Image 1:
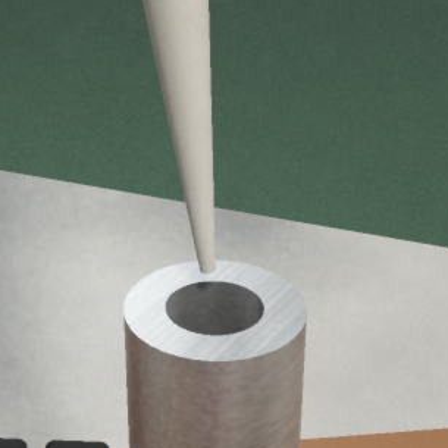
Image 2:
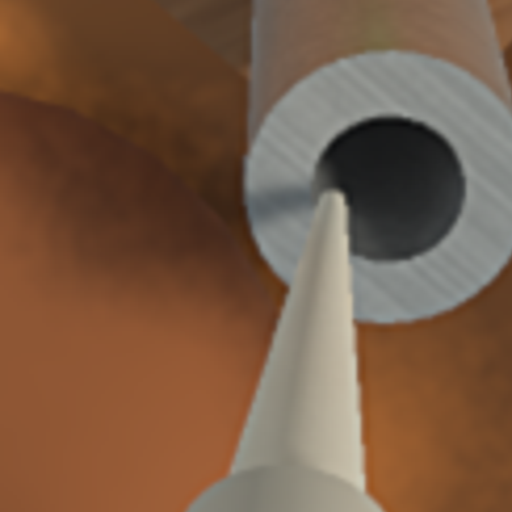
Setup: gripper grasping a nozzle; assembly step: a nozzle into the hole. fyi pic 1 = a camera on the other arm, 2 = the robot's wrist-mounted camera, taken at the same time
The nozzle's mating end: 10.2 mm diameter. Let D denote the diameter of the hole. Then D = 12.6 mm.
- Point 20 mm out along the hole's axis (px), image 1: (215, 166)
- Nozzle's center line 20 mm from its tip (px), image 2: (318, 316)
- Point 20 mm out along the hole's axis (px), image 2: (397, 278)
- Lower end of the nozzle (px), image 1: (207, 269)
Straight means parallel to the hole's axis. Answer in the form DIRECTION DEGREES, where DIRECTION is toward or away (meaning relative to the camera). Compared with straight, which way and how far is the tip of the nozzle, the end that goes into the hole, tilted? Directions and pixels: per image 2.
toward 5
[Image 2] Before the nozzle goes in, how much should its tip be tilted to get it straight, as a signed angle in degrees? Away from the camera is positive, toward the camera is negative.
+5°
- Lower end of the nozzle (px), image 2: (332, 202)
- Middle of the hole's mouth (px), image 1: (214, 307)
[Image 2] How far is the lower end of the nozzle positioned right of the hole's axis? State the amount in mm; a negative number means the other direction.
-4.6
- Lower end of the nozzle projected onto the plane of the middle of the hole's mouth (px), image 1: (207, 288)
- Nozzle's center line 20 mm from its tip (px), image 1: (191, 127)
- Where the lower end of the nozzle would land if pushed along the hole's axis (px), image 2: (331, 190)
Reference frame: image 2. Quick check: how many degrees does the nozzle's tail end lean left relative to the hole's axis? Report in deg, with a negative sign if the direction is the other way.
4
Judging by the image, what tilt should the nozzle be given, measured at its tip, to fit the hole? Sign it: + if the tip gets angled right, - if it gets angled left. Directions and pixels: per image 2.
-4°
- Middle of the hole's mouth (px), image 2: (388, 189)
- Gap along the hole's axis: 2.8 mm
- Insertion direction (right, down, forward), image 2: [0.01, -0.39, 0.92]
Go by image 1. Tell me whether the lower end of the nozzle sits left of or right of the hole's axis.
Left
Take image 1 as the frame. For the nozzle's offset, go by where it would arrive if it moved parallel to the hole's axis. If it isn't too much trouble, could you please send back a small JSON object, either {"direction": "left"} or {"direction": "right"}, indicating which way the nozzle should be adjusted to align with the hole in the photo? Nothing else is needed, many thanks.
{"direction": "right"}
